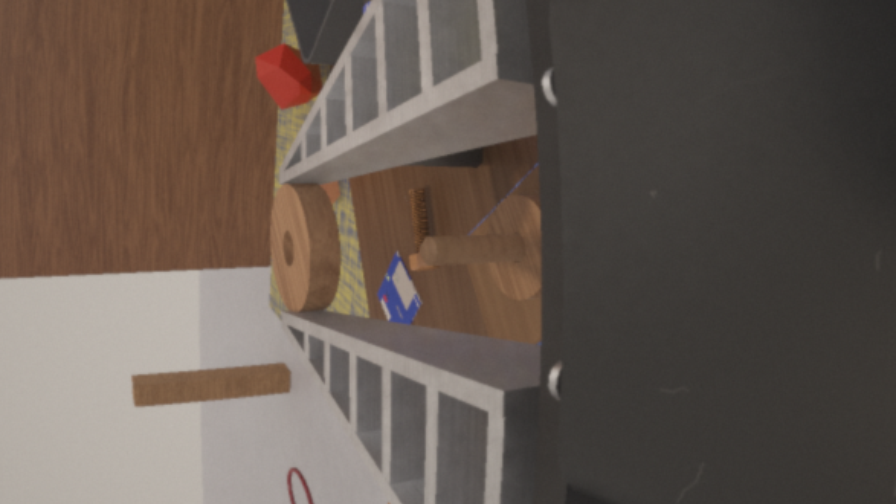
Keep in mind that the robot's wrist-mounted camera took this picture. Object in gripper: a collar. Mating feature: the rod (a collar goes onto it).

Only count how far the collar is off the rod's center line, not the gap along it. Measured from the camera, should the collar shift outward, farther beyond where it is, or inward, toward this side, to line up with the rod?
Outward
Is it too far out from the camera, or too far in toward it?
Too far in toward the camera, 5.1 mm.
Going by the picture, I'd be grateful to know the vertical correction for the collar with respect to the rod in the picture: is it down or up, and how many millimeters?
Down, 2.9 mm
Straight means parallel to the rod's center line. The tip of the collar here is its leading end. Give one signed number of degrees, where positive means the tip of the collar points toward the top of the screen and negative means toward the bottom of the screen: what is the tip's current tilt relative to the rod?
2
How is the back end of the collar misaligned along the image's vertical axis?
Tilted down
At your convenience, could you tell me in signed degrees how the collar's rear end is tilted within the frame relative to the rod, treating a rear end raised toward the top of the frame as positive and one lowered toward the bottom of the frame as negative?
-2°
